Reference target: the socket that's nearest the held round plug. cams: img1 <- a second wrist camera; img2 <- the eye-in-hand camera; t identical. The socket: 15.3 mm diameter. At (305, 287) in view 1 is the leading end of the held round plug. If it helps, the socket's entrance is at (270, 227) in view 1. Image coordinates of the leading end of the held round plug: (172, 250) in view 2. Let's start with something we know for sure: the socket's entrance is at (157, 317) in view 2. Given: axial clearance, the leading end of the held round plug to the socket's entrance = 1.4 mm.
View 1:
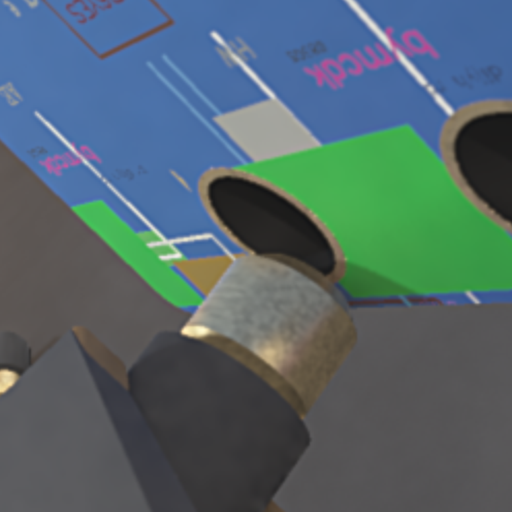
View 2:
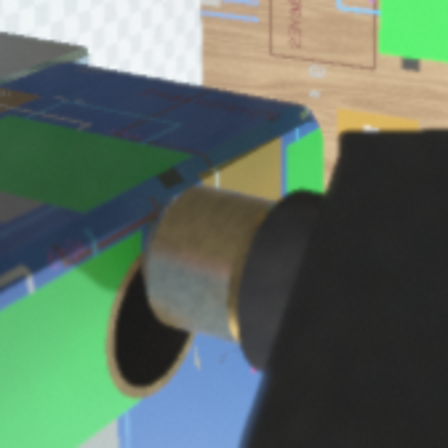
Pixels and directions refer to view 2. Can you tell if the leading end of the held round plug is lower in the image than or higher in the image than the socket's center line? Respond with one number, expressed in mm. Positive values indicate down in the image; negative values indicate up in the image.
-7.1

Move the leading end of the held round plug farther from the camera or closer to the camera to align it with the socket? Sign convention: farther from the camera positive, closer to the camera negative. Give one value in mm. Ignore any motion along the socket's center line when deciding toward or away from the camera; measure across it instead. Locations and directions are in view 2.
2.9

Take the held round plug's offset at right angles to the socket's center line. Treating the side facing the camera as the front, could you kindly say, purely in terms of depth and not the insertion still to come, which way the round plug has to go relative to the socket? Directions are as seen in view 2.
Toward the back

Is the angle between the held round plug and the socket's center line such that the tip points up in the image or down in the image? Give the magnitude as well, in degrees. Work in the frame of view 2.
0.0°
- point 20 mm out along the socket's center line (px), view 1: (157, 378)
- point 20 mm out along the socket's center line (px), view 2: (320, 365)
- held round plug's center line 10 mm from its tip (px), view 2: (252, 271)
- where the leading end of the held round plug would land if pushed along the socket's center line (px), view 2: (161, 247)
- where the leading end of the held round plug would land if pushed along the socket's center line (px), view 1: (312, 277)
